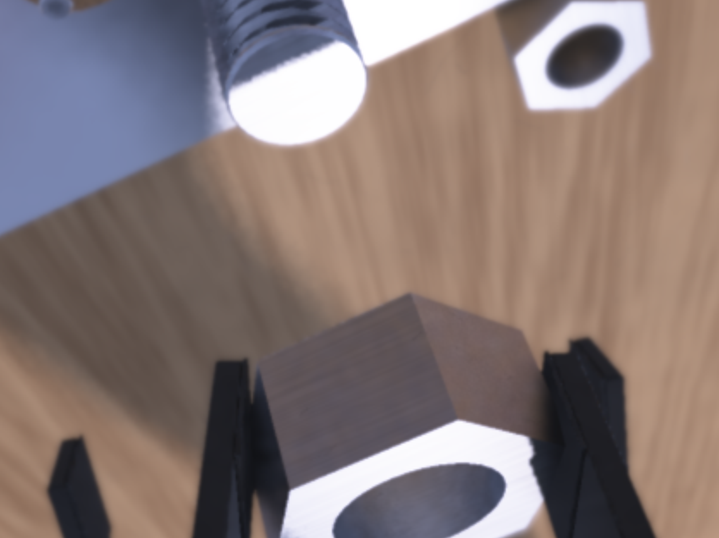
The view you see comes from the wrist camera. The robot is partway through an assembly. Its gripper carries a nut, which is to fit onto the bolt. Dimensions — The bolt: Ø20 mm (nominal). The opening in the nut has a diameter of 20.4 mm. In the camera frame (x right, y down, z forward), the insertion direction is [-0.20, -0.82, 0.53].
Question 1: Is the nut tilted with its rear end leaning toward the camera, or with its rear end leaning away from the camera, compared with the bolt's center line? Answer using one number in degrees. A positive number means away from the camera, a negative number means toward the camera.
-1

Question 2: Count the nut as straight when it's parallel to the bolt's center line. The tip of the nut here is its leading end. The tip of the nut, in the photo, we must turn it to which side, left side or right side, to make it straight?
right

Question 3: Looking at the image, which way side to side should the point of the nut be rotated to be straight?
Right

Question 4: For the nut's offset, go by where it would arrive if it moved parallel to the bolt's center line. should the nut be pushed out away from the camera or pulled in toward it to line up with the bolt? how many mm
pulled in toward the camera, 13.2 mm

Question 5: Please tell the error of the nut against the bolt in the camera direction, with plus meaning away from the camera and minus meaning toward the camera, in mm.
+13.2 mm

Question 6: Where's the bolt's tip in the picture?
(297, 91)

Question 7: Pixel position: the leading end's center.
(379, 389)

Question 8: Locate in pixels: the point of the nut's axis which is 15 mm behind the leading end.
(414, 495)

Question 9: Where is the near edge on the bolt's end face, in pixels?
(282, 38)

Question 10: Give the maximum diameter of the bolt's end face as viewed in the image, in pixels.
138 px

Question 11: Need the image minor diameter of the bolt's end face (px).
105 px

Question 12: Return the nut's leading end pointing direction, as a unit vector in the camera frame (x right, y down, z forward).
[-0.24, -0.80, 0.55]

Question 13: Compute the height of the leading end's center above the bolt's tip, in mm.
39.3 mm

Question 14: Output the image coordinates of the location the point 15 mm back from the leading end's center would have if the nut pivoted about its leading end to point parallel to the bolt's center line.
(410, 498)

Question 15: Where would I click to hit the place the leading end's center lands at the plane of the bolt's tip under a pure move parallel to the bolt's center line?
(314, 160)

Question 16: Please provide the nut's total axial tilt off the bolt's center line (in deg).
2 degrees
